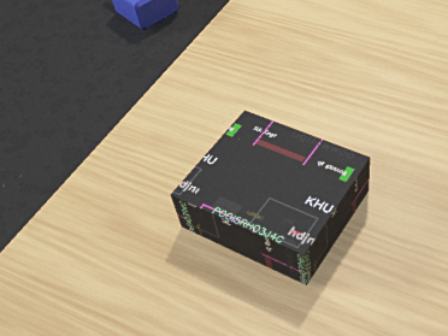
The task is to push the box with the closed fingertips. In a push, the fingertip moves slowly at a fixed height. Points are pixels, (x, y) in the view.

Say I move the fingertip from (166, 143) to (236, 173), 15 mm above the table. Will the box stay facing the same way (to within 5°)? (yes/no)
yes
